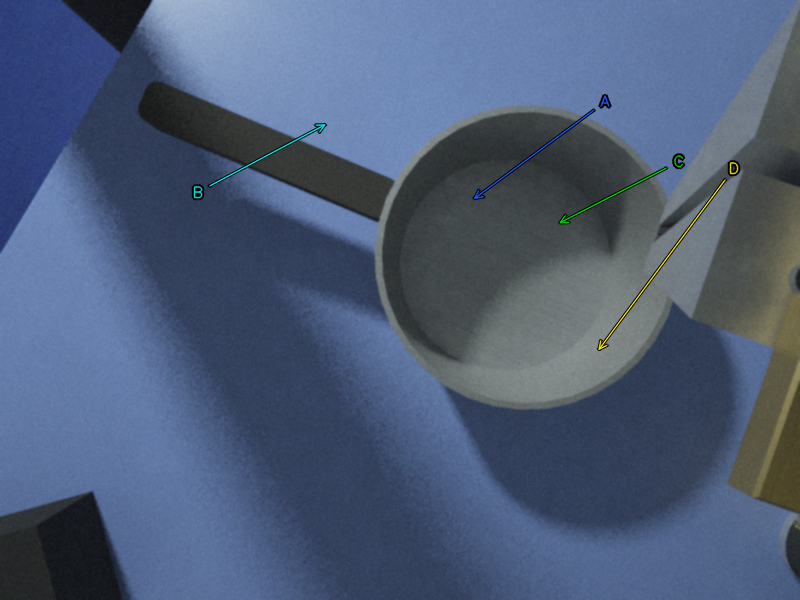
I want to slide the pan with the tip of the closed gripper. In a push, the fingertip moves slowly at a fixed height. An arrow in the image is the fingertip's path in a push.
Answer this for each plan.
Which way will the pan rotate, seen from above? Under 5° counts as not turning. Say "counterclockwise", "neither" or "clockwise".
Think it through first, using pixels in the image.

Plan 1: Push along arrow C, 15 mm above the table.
Center of mass: (496, 256)
Path: (666, 168) to (560, 222)
Looking along the push, its line passes 1 mm right of the center of mass.
That leaves almost no lever to turn it.
Answer: neither
